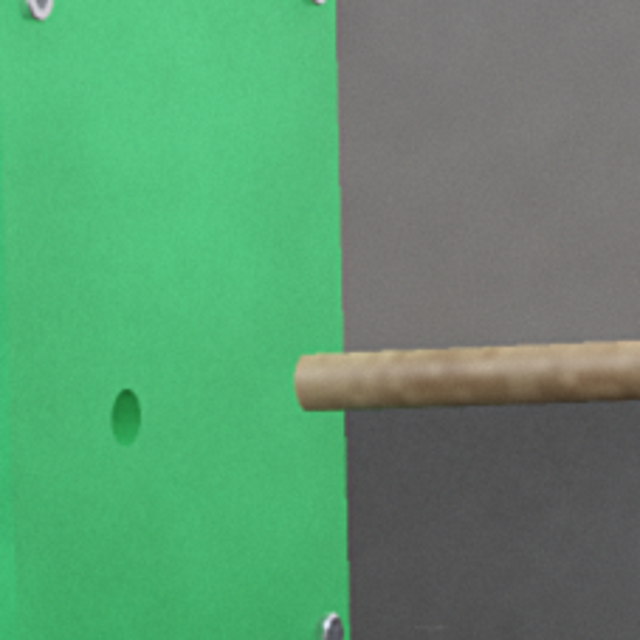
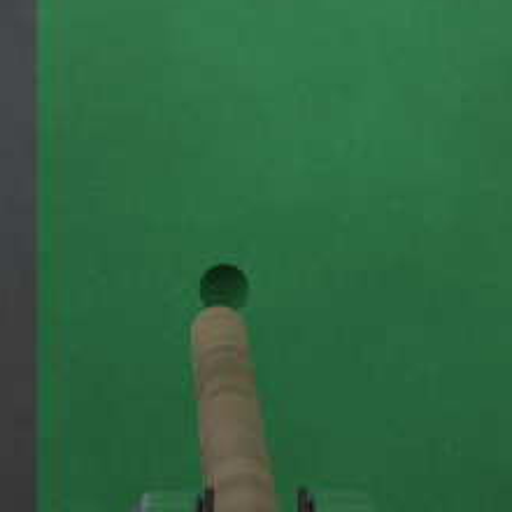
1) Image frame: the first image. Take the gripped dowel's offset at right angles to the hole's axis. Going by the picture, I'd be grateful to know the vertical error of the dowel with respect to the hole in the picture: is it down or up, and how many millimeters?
Up, 3.8 mm
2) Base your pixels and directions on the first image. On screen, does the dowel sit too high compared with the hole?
Yes
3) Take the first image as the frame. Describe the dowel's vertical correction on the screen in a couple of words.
Move it down
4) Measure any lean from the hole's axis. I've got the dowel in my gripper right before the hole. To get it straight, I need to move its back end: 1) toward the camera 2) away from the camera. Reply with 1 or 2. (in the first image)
1
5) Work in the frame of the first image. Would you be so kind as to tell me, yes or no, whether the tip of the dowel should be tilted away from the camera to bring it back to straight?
Yes
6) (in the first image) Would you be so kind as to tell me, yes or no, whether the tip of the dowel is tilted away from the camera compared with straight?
No
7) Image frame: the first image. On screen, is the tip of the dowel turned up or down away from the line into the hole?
down
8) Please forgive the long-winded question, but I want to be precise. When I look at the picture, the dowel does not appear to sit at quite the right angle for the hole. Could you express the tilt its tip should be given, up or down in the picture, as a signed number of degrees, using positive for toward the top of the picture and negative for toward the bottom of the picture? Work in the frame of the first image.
+3.7°
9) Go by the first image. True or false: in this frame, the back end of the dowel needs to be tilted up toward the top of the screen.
False
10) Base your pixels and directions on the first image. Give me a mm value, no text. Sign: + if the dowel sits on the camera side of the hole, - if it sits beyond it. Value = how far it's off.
0.6
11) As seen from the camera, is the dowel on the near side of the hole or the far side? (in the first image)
near
